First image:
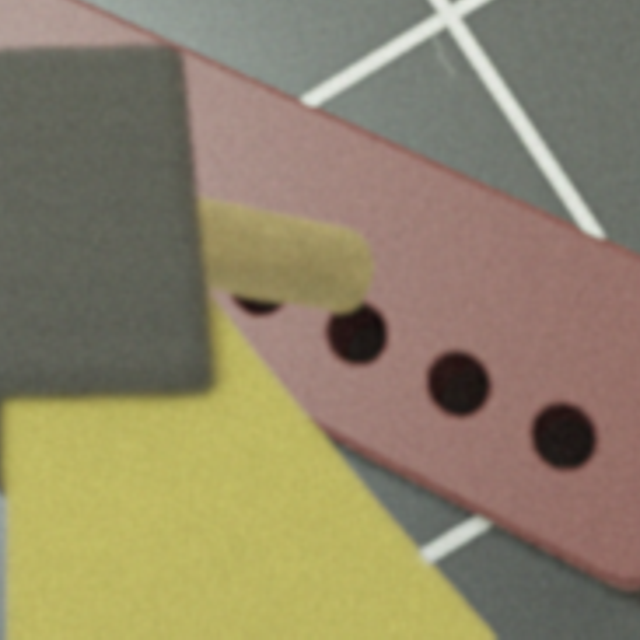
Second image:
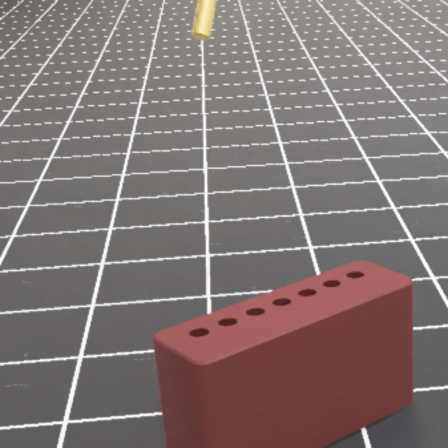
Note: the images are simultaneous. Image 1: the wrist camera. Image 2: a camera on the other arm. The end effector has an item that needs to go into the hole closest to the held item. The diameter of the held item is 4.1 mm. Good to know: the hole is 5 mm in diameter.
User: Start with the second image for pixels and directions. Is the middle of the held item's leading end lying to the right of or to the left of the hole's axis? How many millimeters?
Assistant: Left, 0.5 mm
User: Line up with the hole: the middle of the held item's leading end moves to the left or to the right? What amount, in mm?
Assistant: Right, 0.5 mm
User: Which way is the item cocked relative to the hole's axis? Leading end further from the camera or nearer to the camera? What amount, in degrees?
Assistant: Nearer, 27°
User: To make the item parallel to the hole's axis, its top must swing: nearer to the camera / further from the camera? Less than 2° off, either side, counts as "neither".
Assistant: Nearer
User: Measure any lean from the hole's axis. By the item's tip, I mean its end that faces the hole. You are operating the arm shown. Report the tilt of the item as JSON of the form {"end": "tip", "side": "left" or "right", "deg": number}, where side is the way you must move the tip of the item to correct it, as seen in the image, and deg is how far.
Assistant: {"end": "tip", "side": "right", "deg": 15}
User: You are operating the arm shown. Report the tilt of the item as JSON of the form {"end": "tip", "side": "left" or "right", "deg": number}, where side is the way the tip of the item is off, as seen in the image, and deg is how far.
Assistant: {"end": "tip", "side": "left", "deg": 15}
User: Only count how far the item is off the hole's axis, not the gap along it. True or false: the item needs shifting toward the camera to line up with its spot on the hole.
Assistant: True
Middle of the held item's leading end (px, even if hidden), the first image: [345, 270]
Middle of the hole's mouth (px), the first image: [458, 383]
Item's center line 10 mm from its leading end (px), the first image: [216, 245]
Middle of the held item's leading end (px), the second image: [200, 37]
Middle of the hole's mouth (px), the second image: [227, 321]
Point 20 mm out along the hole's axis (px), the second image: [221, 247]
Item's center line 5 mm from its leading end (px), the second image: [204, 16]
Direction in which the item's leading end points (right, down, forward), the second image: [-0.17, 0.98, -0.06]
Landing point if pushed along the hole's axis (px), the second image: [225, 320]
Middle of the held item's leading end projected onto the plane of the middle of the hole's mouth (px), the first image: [451, 395]
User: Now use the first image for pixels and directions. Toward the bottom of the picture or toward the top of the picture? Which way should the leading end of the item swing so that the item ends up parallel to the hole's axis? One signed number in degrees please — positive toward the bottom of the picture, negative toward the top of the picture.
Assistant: -1
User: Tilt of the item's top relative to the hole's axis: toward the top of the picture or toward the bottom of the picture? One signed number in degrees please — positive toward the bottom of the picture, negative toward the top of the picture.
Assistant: -1
